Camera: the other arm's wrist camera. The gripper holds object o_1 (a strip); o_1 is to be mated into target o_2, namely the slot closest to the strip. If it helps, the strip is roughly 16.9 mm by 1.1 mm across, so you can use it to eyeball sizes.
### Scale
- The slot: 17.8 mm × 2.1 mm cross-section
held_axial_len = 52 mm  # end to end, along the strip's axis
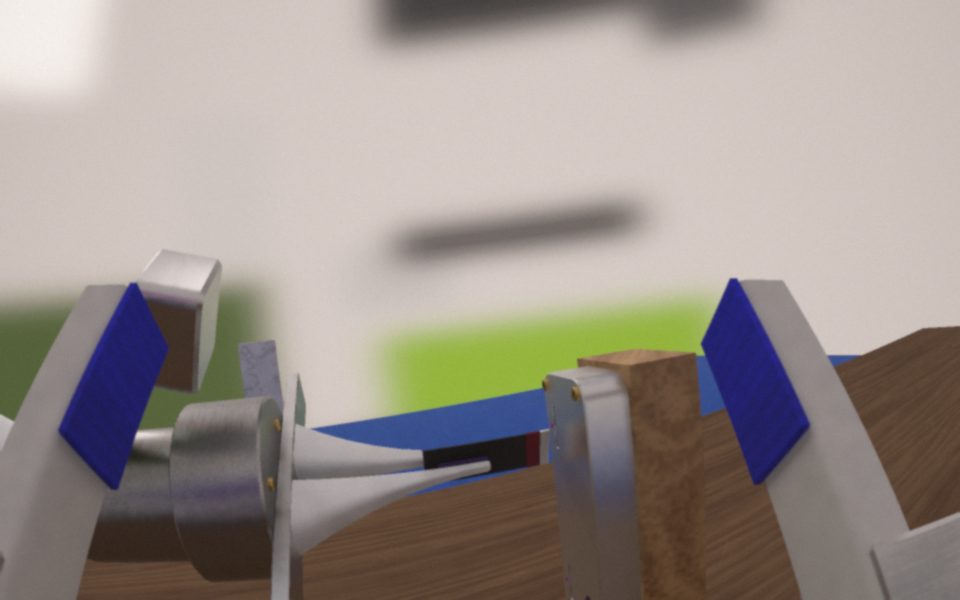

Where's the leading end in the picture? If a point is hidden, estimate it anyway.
[548, 446]

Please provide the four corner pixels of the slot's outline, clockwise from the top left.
[552, 406], [554, 406], [558, 448], [556, 447]

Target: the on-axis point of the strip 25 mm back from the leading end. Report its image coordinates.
[490, 457]

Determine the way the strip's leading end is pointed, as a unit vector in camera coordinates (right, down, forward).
[0.97, -0.11, 0.21]

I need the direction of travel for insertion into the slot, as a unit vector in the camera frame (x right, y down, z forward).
[0.97, -0.11, 0.21]

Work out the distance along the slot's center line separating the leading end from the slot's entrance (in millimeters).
3.8

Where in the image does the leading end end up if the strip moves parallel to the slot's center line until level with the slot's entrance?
[557, 444]

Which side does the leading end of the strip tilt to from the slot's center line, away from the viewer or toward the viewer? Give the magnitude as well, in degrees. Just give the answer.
0°

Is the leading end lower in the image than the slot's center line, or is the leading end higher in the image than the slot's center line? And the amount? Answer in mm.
7.4 mm lower

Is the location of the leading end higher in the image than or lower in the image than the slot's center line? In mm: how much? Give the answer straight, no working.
7.4 mm lower

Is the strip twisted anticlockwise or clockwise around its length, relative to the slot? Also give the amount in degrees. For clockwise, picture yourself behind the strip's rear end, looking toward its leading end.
22° clockwise
